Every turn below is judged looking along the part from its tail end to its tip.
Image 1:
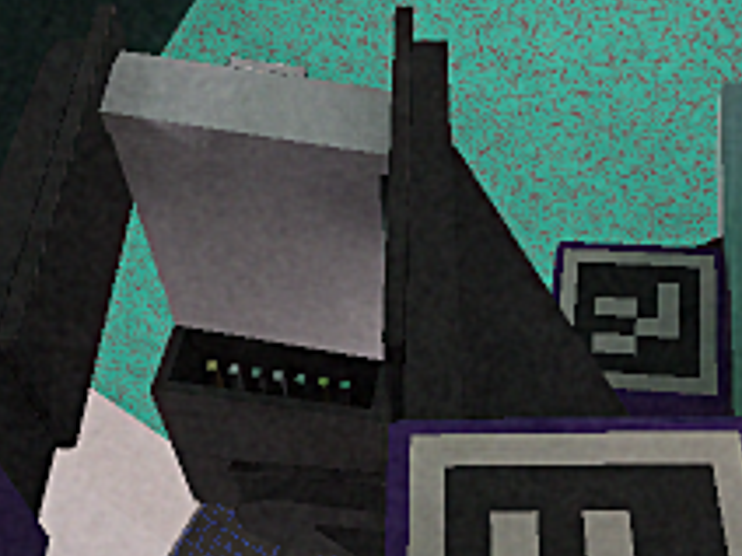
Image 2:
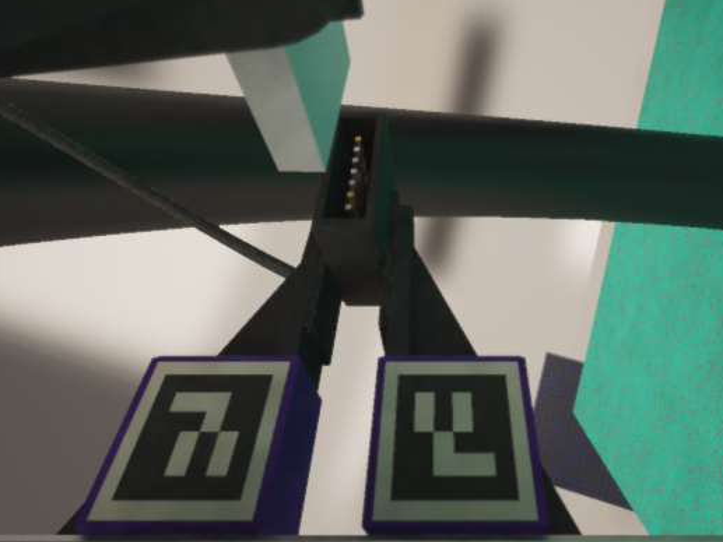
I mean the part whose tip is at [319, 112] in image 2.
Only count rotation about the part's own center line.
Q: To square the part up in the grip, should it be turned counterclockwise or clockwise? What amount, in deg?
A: Counterclockwise, 11 degrees
